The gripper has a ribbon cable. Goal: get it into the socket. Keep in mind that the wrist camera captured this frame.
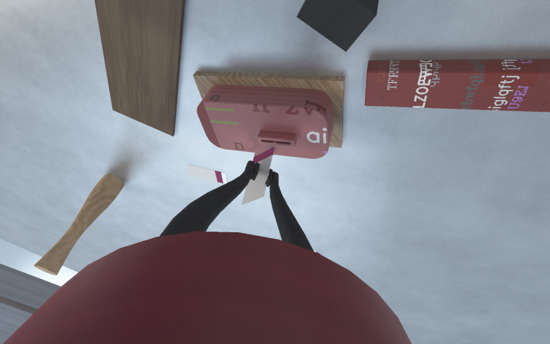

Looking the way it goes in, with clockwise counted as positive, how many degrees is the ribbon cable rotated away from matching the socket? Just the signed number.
-35

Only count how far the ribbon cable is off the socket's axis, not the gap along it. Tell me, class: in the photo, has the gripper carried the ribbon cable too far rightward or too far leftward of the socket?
It has carried it too far leftward.

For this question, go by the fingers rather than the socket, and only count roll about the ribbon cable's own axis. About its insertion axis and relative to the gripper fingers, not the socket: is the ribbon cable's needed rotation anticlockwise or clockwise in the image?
anticlockwise

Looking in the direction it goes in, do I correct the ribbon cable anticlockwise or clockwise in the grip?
anticlockwise

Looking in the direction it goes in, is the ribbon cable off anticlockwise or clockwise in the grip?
clockwise

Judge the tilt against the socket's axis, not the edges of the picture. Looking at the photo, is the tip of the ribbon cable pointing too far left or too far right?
It's pointing too far left.

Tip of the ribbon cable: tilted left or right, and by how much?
Left by 7°

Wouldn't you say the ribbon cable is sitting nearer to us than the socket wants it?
No
